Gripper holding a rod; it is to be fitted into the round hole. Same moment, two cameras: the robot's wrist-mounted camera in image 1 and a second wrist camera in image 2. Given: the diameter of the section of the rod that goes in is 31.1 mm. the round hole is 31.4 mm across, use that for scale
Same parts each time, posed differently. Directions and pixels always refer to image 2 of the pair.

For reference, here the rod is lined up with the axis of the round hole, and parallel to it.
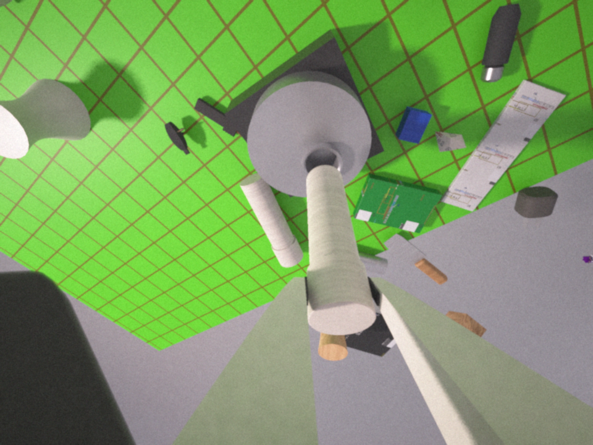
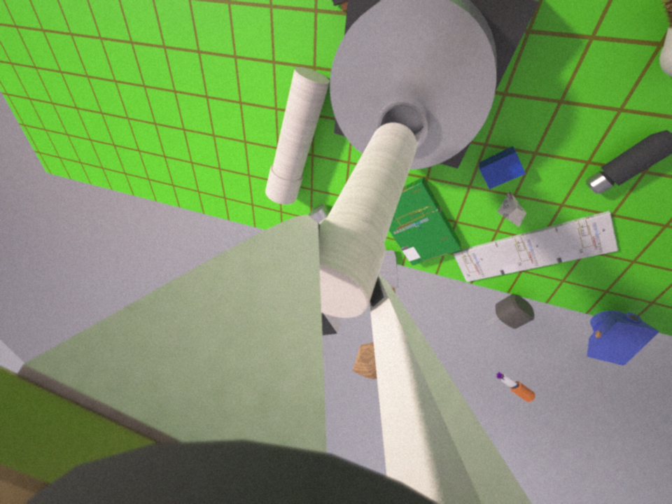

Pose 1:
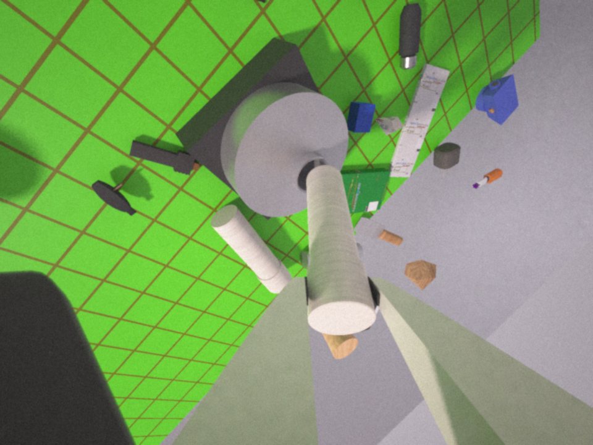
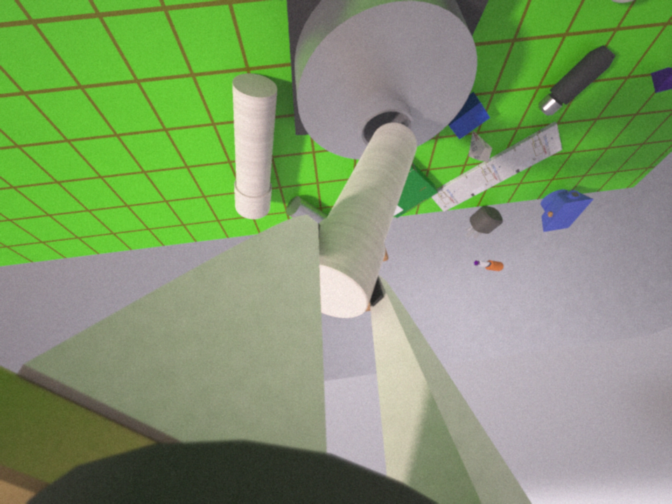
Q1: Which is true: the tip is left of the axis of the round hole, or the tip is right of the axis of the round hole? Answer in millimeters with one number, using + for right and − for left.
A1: 3

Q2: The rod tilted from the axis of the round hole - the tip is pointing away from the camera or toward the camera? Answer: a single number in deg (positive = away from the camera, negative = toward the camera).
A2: 26.2

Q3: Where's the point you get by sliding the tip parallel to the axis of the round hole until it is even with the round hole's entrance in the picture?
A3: (390,131)

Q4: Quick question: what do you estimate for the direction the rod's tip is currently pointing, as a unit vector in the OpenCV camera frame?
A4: [0.34, -0.70, 0.63]

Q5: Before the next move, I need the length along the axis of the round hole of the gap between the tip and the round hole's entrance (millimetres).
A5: 13
